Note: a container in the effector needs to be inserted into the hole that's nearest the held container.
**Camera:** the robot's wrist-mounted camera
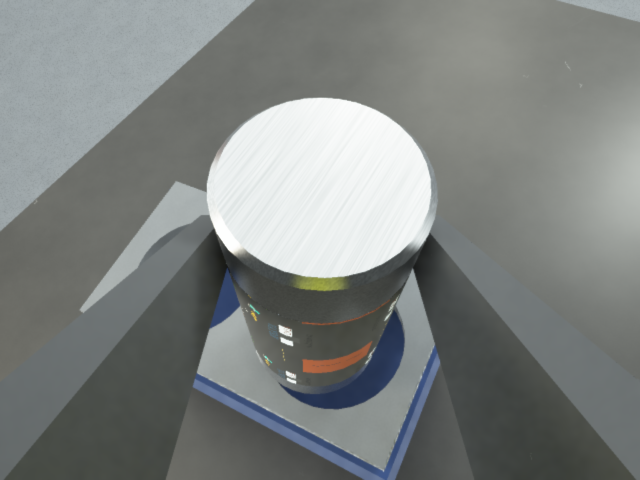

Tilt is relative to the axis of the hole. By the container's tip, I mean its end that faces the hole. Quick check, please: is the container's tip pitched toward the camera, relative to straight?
No
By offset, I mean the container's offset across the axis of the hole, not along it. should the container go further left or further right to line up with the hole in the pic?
further right
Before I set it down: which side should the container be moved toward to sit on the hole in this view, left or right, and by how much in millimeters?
Right, 7 millimeters
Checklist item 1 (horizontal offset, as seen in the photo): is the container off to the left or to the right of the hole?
Left
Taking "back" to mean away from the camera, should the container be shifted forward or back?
forward
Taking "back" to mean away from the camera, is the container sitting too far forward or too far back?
too far back
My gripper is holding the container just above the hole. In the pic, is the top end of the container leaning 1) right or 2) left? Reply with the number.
1
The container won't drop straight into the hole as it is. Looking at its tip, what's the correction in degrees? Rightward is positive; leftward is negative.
+8°
